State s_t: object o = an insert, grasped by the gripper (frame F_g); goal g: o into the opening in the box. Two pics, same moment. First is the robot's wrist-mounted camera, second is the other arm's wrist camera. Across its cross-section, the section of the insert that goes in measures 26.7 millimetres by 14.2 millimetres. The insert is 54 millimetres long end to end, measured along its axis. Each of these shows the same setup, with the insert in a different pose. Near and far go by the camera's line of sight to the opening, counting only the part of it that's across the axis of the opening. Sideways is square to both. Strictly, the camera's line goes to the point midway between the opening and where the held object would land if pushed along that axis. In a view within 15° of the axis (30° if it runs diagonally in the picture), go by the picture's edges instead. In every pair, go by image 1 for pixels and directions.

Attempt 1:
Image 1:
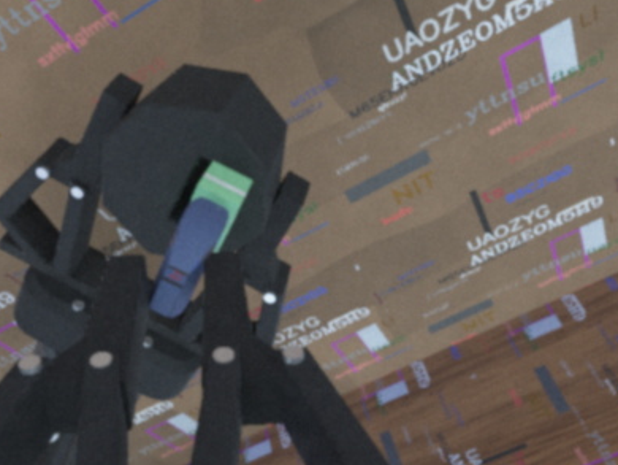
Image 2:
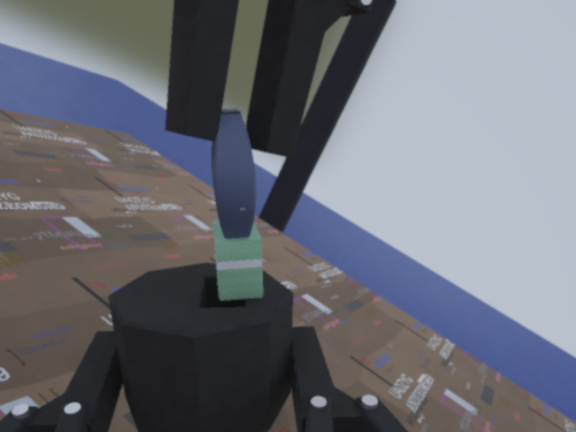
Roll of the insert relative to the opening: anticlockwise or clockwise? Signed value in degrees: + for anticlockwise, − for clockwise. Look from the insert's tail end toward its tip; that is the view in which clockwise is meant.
4.3

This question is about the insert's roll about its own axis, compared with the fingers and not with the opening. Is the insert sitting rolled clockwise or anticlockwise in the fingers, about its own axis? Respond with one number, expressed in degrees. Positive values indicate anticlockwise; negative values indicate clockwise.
-24.2

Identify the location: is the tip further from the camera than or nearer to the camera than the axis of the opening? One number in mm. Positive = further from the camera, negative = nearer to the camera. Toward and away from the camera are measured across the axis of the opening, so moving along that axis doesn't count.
-2.8

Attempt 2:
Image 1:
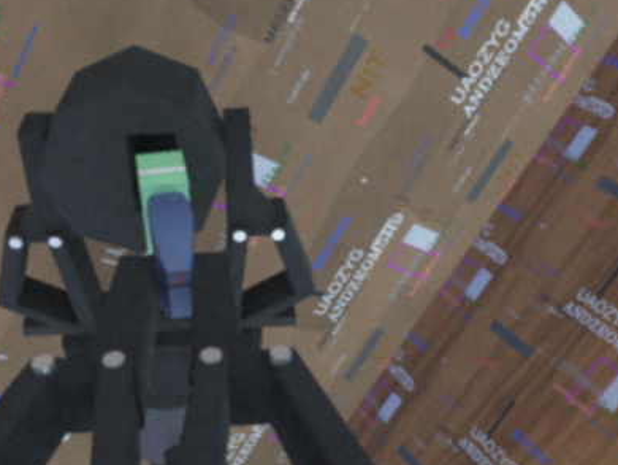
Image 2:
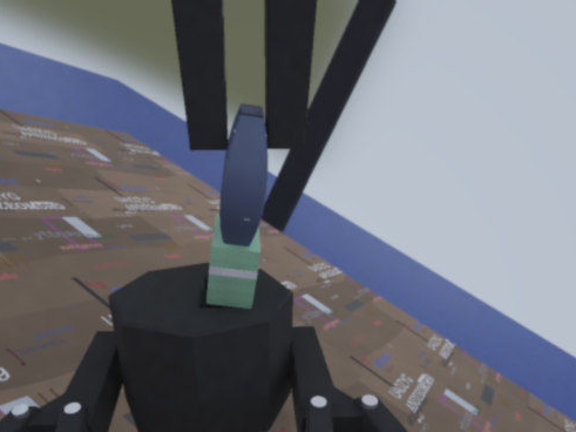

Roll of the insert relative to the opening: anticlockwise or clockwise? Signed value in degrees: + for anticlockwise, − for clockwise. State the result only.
0.0

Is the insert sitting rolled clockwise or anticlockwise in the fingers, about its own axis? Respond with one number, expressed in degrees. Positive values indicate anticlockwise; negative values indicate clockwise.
-0.4

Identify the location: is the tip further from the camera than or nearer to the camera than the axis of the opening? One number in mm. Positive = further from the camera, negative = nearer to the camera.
2.9

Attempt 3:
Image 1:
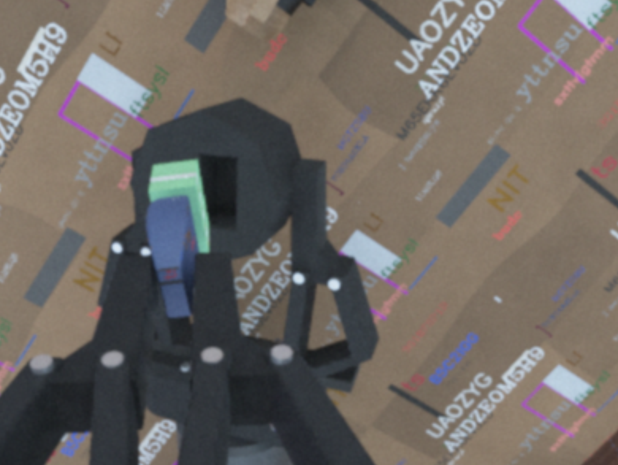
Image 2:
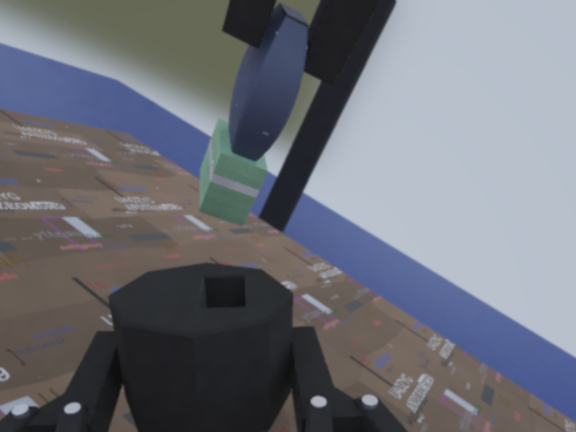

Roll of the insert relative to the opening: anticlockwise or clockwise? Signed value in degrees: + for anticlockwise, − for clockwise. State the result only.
6.2

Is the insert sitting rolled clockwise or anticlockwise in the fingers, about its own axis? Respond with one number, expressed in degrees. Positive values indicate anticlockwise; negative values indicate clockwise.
6.2

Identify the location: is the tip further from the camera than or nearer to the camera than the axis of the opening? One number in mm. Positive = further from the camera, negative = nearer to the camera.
-2.9

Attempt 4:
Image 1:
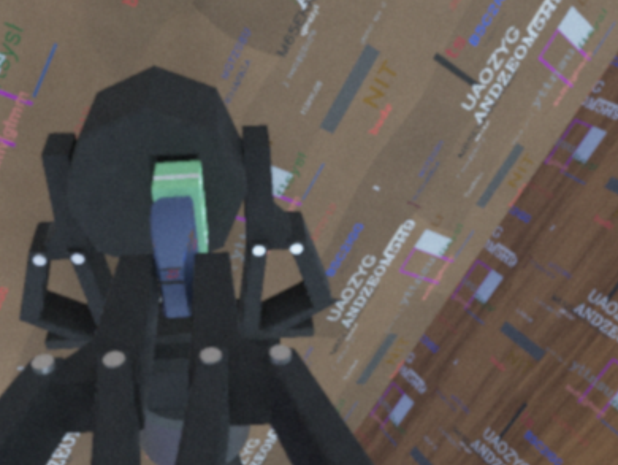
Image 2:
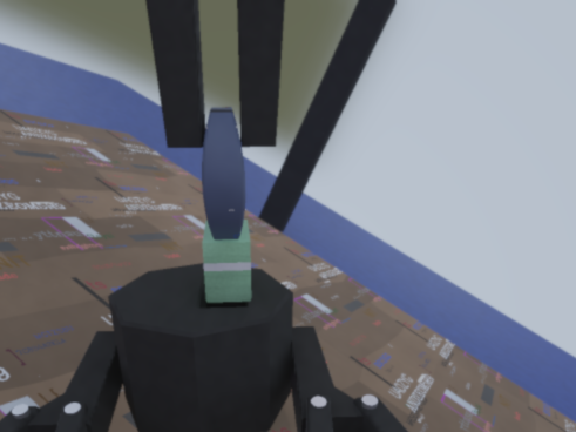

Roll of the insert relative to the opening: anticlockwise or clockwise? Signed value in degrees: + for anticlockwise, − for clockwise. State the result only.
1.3

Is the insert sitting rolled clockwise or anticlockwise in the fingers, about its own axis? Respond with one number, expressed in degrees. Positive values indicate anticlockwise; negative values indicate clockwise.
2.2

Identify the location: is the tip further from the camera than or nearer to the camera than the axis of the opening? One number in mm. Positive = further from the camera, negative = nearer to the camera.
0.3
